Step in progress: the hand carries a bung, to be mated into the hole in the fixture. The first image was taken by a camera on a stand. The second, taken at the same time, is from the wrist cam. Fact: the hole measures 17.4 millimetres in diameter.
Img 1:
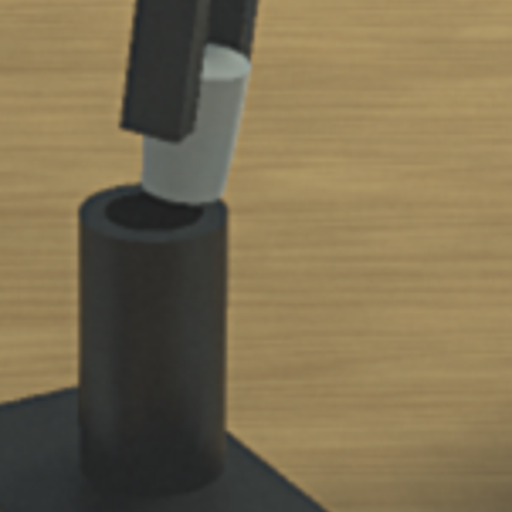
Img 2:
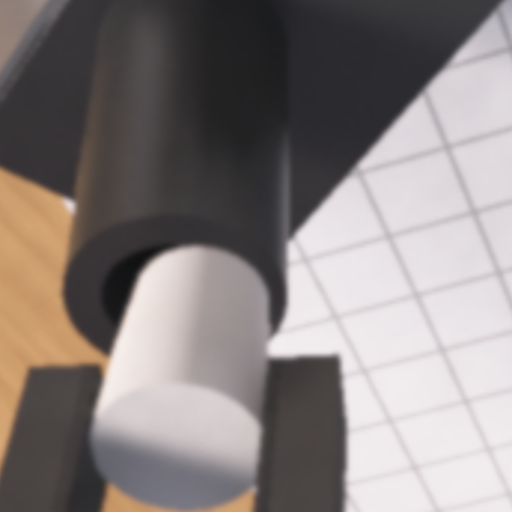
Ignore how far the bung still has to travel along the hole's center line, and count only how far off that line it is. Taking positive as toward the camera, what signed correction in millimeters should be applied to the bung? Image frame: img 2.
-8.0 mm
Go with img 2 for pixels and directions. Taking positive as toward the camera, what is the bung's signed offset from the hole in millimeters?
+8.0 mm
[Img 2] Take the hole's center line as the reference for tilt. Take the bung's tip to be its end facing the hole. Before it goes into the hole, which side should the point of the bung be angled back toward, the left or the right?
It should be angled back toward the left.
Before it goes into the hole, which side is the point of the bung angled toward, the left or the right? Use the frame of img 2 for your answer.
It's angled toward the right.
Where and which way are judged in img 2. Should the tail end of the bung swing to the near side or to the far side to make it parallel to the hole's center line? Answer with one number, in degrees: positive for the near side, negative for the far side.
-6
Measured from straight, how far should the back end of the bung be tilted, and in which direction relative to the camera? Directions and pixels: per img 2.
6°, away from the camera
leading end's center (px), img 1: (182, 186)
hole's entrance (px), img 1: (153, 211)
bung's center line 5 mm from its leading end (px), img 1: (186, 159)
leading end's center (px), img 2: (202, 299)
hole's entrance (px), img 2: (175, 298)
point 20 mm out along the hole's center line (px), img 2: (166, 429)
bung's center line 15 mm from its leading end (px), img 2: (188, 391)
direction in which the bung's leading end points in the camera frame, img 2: [0.02, -0.60, 0.80]
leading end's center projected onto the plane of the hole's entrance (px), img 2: (205, 251)
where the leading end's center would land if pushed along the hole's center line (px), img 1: (182, 227)
